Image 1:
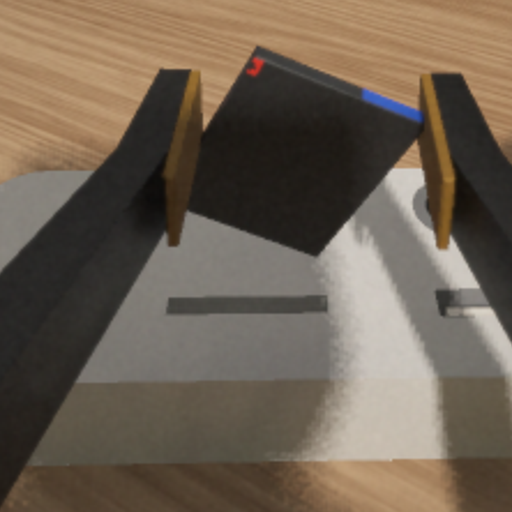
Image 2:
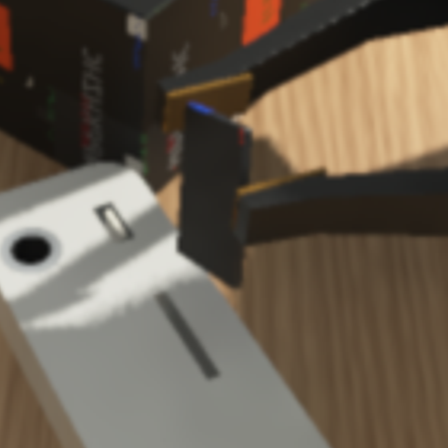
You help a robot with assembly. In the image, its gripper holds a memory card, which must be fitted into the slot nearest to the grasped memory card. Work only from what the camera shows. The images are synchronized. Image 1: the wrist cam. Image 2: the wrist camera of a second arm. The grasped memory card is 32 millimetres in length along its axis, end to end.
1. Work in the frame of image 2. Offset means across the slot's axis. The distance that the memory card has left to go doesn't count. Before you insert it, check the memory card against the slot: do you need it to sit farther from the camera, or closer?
Closer
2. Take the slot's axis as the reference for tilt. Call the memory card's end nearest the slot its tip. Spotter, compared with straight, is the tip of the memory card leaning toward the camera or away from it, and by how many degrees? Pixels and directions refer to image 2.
Toward the camera, 29°
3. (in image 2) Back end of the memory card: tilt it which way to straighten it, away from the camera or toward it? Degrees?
Toward the camera, 29°
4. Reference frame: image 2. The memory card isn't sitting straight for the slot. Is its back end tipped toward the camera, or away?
Away
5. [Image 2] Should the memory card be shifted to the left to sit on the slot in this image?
Yes
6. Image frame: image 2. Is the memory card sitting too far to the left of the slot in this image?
No
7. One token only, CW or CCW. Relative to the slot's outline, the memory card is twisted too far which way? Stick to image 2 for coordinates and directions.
CW
